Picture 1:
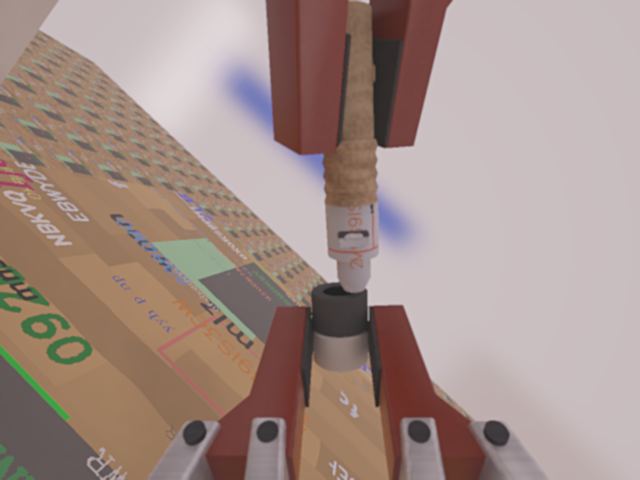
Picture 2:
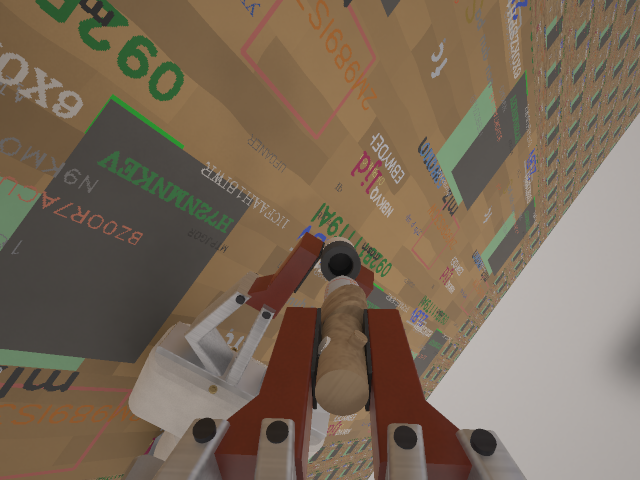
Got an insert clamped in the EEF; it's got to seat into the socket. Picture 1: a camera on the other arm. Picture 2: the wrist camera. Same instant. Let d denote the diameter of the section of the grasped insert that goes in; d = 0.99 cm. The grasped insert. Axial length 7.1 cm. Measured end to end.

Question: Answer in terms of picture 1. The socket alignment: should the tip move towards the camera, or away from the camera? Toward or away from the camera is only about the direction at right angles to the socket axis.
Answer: away
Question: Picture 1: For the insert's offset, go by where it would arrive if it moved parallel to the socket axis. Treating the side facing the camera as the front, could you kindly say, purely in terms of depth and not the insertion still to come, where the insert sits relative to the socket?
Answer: In front of it
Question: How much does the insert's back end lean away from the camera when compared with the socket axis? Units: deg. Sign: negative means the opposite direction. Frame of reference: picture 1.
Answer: -5.4
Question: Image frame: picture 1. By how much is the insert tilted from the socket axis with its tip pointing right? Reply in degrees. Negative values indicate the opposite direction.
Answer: 1.4
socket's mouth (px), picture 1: (339,289)
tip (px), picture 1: (354,287)
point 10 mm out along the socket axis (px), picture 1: (338,259)
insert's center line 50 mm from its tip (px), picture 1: (347,107)
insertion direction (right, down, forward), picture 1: [0.03, 0.98, 0.20]
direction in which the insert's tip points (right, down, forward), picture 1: [0.06, 0.96, 0.29]
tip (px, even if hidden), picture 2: (342,283)
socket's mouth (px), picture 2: (340,265)
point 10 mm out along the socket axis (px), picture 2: (342,271)
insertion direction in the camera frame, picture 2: [-0.01, -0.20, 0.98]
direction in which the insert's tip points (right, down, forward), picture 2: [0.06, -0.26, 0.96]
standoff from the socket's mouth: 2.6 mm
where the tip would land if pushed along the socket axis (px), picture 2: (342,281)
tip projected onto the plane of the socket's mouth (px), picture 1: (354,296)
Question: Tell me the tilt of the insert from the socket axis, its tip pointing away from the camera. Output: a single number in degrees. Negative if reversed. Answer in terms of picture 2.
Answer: -2.7
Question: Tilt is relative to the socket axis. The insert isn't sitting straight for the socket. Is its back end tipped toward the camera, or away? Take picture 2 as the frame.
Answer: Away
